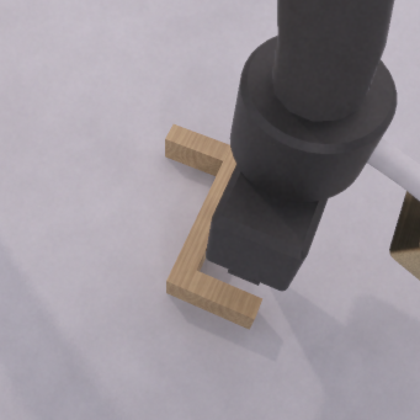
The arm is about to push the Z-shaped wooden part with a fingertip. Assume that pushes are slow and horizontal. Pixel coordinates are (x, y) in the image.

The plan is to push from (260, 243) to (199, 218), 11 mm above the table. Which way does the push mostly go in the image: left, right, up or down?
left

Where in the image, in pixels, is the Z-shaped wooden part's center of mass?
(209, 220)

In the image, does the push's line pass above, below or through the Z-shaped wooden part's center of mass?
Through it

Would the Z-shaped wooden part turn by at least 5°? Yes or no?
No
